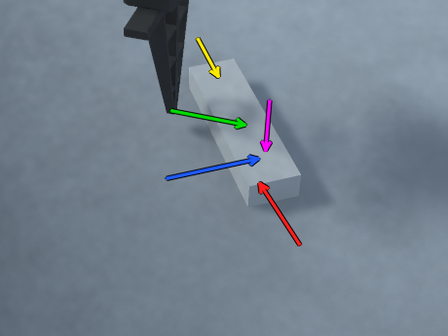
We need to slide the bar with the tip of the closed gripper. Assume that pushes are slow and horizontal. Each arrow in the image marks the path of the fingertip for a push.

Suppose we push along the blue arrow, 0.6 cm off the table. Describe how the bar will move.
It slides, and turns counterclockwise by about 20° (seen from above).

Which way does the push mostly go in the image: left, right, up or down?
right

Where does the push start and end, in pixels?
From (167, 178) to (257, 158)
